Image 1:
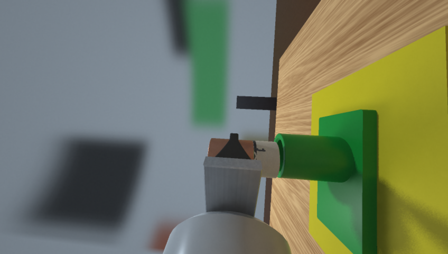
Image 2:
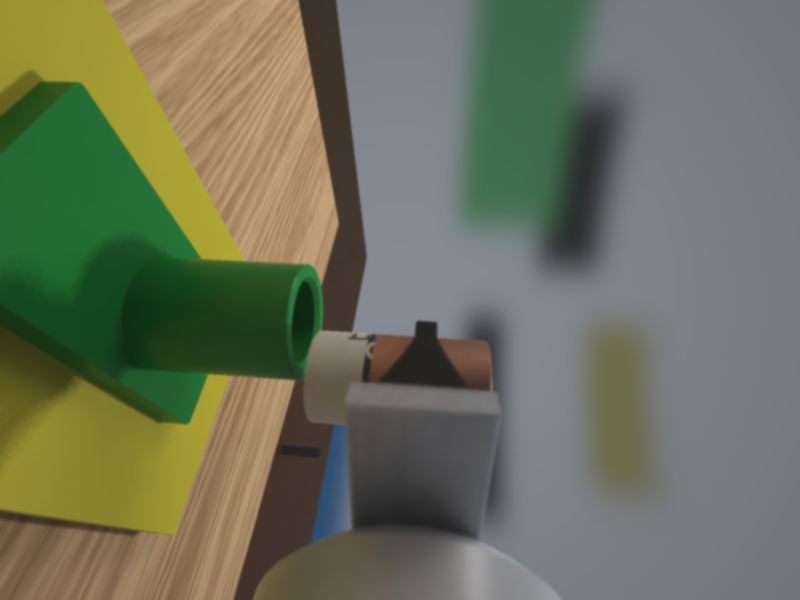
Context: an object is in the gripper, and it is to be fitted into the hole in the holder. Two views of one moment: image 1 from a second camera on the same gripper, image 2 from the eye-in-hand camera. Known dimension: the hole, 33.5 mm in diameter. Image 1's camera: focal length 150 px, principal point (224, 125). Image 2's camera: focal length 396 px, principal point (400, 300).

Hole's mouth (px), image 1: (277, 154)
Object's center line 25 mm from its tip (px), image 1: (247, 157)
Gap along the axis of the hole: 9 mm
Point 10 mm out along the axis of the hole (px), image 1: (268, 154)
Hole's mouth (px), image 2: (307, 322)
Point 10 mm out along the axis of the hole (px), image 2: (331, 323)
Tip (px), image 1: (274, 159)

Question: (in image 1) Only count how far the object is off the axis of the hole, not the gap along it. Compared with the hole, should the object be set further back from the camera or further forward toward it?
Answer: Further back
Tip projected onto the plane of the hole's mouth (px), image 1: (285, 160)
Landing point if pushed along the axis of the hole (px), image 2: (292, 373)
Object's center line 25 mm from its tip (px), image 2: (384, 380)
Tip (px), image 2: (317, 375)
